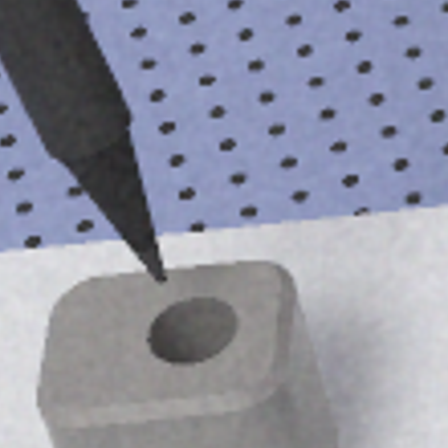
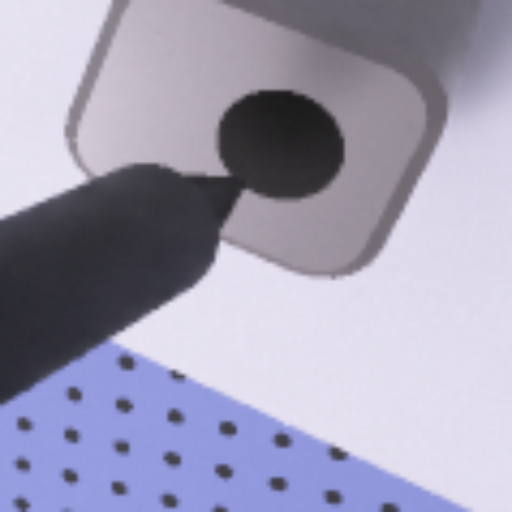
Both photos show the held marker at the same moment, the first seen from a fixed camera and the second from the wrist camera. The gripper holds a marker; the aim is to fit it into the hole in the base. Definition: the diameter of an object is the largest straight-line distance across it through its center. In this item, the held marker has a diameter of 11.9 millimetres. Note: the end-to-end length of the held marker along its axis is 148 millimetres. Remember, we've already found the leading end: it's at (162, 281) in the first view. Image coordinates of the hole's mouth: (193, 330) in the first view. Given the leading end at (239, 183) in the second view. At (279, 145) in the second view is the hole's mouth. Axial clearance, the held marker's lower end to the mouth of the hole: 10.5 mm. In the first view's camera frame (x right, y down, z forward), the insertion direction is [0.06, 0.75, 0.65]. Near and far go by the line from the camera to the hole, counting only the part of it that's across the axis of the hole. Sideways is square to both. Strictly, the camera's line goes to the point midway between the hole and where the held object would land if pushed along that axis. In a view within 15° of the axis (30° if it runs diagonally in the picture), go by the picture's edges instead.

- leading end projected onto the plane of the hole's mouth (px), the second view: (260, 141)

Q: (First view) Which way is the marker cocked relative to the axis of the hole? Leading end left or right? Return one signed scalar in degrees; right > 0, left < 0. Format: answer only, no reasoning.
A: 7

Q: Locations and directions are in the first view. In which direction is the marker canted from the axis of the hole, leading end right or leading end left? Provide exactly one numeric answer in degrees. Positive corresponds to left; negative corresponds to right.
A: -7
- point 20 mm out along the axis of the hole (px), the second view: (238, 229)
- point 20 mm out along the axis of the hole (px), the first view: (160, 228)

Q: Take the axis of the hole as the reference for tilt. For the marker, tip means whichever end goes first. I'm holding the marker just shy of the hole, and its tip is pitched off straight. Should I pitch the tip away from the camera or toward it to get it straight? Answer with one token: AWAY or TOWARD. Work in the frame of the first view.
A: AWAY

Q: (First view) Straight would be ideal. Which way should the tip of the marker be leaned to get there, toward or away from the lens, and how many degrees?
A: Away from the lens, 14°
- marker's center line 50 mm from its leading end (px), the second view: (35, 289)
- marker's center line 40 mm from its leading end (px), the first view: (43, 39)

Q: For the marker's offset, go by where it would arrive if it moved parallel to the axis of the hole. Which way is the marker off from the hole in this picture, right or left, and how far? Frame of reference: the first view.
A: Left, 2 mm
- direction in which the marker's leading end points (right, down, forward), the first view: [0.26, 0.83, 0.49]
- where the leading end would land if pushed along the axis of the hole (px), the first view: (179, 334)
